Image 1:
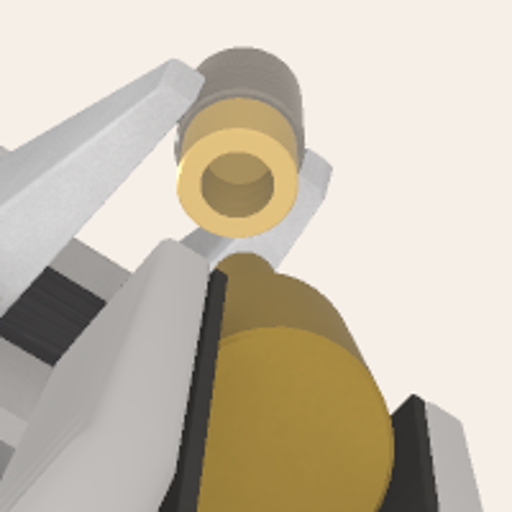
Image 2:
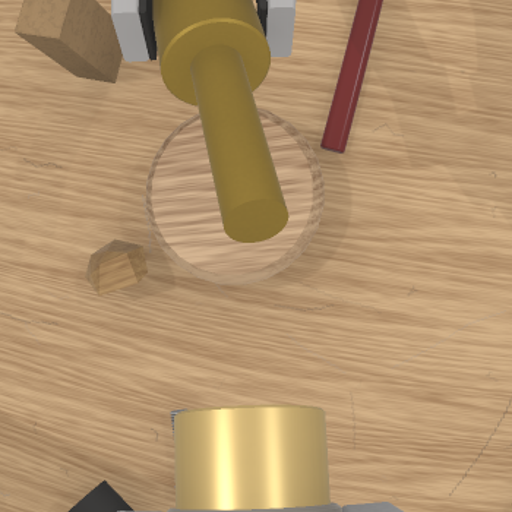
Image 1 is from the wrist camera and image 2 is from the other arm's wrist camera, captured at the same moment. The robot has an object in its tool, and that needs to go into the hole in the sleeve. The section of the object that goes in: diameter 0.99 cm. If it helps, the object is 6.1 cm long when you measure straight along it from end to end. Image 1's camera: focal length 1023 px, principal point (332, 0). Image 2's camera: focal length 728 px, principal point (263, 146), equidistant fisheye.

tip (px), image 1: (243, 286)
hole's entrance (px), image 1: (237, 185)
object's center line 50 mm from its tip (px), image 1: (263, 409)
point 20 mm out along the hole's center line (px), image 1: (233, 249)
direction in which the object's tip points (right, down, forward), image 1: [-0.13, 0.05, 0.99]
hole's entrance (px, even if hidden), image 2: (249, 413)
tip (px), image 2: (256, 221)
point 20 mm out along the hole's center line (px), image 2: (244, 275)
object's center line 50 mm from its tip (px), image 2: (207, 31)
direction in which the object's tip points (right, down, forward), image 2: [0.20, 0.68, -0.70]
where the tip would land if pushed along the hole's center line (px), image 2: (263, 412)
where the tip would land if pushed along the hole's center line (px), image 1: (247, 190)

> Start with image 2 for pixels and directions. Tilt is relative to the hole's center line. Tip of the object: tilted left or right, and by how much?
Right by 9°

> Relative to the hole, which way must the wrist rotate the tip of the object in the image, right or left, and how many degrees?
Left, 9 degrees

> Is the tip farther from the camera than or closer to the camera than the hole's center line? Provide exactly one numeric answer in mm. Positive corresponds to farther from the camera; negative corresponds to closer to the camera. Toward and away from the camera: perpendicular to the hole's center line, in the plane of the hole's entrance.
0

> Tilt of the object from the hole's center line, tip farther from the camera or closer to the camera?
closer

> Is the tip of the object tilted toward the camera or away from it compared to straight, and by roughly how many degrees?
Toward the camera, 19°
